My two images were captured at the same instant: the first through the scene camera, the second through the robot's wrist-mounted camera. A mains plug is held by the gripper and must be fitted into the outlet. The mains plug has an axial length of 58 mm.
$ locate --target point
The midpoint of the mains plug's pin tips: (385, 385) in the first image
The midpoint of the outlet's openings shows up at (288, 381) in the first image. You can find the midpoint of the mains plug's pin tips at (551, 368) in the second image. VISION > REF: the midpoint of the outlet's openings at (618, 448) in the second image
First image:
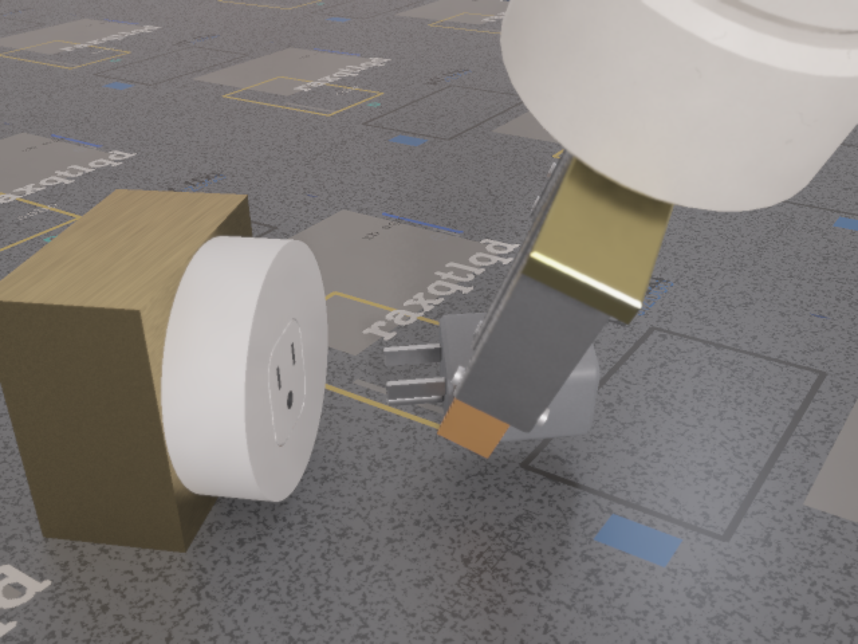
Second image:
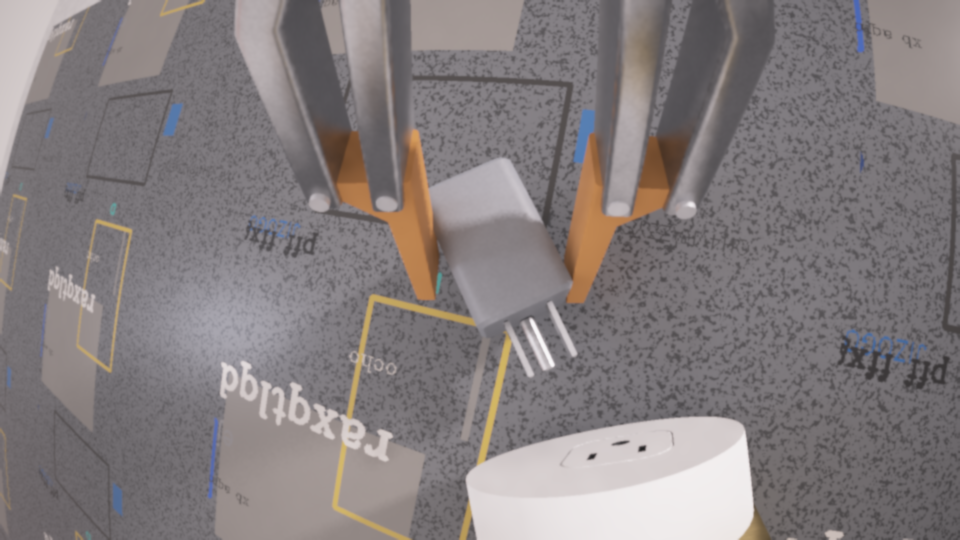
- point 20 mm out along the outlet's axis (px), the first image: (359, 387)
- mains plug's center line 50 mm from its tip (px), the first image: (558, 372)
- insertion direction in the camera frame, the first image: [-0.98, -0.06, 0.17]
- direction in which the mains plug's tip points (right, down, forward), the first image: [-1.00, 0.07, -0.05]
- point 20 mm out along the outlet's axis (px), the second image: (606, 372)
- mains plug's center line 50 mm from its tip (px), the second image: (478, 214)
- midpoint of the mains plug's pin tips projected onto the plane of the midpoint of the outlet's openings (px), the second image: (565, 449)
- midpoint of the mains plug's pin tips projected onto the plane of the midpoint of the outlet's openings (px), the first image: (307, 379)

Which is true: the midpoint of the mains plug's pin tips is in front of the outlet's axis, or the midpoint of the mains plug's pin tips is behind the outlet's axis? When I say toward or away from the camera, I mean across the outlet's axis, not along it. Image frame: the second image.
behind

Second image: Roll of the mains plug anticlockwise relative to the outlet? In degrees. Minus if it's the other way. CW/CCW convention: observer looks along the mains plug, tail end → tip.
18

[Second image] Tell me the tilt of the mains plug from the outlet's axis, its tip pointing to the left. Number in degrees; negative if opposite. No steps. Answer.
-15

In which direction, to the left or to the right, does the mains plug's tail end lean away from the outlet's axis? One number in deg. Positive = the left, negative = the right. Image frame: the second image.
15

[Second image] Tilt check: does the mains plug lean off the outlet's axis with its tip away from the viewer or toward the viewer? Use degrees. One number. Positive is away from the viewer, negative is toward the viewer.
-2

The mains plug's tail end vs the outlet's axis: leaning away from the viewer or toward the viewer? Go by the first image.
away

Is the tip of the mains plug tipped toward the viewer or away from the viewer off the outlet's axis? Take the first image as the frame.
toward
